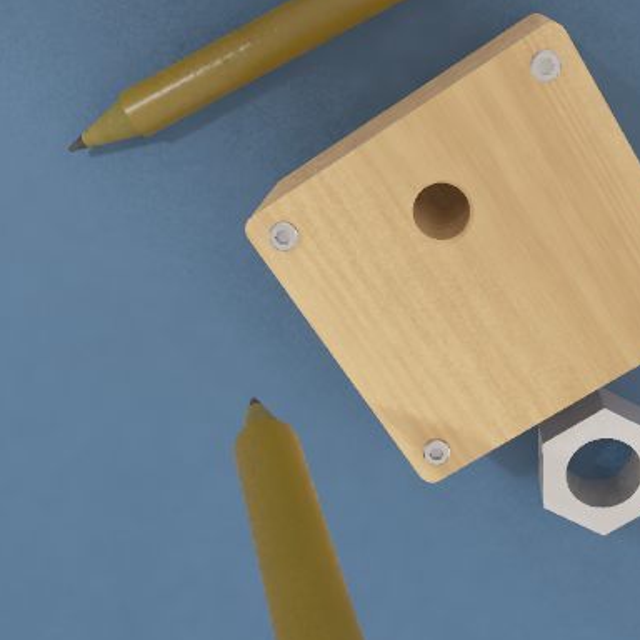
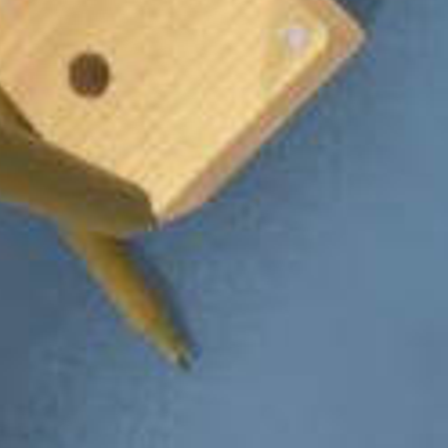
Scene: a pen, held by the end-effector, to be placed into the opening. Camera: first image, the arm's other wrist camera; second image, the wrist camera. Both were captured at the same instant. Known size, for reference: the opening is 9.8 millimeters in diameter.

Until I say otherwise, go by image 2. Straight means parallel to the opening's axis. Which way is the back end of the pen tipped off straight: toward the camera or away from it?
The back end is tipped toward the camera.

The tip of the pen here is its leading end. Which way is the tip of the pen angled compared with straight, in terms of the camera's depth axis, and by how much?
Away from the camera, 7°
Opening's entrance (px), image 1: (441,212)

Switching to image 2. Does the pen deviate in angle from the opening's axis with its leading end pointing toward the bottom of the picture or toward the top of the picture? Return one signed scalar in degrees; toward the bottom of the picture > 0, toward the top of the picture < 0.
16

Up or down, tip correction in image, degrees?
Up 16°
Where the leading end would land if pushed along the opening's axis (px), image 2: (215,195)

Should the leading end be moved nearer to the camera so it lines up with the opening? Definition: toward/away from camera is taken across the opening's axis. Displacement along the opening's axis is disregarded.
No

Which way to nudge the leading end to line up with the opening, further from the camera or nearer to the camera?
Further
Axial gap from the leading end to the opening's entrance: 30.3 mm
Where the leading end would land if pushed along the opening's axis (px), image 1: (282,337)
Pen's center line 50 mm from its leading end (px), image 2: (26,171)
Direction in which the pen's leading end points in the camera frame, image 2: [0.16, 0.29, 0.94]

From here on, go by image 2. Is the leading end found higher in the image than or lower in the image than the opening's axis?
Lower
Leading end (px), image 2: (156,221)
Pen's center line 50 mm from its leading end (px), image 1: (308,601)
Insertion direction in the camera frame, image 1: [-0.02, -0.39, 0.92]
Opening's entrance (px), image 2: (87,76)
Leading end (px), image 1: (253,400)
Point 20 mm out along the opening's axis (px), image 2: (39,80)

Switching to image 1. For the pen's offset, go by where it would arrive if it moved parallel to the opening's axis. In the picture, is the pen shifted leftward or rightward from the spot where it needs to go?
It's shifted leftward.

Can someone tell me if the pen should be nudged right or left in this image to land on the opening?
It should be nudged right.

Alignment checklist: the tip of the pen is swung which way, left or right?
left

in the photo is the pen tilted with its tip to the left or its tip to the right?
left
